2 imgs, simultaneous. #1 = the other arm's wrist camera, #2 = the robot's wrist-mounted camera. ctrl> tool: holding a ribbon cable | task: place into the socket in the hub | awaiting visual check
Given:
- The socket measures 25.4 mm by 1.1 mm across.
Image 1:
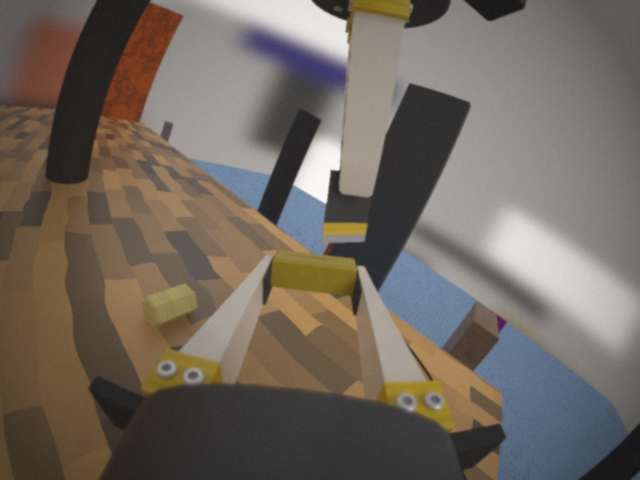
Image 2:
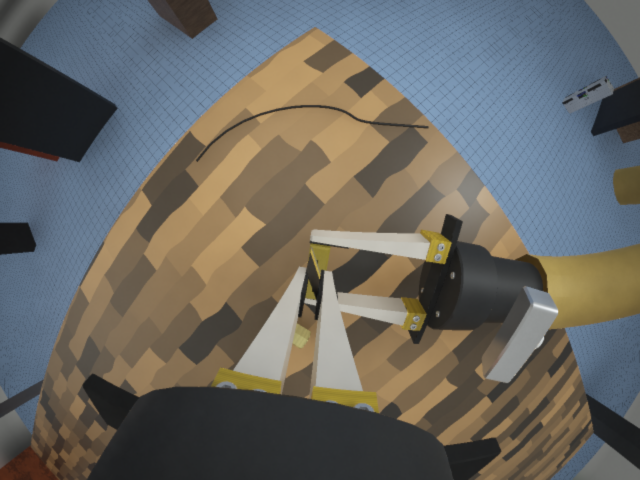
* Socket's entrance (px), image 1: [312, 257]
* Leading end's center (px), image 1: [343, 242]
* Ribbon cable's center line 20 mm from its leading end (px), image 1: [349, 203]
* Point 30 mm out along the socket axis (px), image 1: [319, 200]
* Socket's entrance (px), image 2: [314, 276]
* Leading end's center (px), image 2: [317, 264]
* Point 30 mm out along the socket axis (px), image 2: [311, 298]
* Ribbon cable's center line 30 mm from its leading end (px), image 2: [314, 286]
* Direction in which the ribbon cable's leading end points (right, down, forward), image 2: [0.06, -0.34, 0.94]
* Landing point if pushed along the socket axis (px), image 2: [318, 258]
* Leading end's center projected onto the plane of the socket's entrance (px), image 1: [340, 261]
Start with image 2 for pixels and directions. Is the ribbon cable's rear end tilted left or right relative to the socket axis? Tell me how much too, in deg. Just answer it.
0.0 degrees
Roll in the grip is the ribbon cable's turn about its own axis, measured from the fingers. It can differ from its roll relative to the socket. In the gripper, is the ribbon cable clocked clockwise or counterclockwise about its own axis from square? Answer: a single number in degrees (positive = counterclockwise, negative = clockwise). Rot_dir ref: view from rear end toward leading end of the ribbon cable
25.1
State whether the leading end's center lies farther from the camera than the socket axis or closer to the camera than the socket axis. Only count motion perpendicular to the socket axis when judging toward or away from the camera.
Closer
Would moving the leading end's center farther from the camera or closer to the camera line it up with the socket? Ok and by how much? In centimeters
Farther, 1.45 cm
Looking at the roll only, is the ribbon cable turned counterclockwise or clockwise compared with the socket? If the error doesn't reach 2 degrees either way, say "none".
Counterclockwise
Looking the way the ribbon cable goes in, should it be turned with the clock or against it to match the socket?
With it
